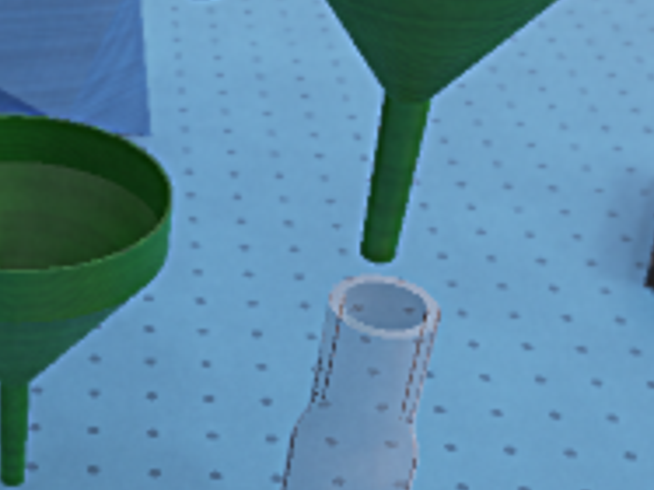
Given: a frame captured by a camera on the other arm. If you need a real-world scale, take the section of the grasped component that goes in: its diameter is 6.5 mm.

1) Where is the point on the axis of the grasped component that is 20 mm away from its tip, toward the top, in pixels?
(400, 134)

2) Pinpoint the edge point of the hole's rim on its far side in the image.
(389, 283)

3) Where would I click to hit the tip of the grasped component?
(377, 253)

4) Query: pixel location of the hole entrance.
(384, 305)

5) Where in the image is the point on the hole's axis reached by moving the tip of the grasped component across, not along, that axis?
(391, 274)

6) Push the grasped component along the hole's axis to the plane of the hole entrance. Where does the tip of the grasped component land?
(371, 284)

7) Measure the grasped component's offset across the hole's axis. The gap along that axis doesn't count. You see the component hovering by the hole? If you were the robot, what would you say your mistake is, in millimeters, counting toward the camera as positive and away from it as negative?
-5 mm

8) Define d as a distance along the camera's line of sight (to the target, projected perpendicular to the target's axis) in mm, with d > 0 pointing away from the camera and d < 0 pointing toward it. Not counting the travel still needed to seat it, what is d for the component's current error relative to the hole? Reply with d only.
5

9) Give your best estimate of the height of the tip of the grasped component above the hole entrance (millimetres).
5

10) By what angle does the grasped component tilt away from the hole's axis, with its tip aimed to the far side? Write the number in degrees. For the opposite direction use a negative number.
2.6

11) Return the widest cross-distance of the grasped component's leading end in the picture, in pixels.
36

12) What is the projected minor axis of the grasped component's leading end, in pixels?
20
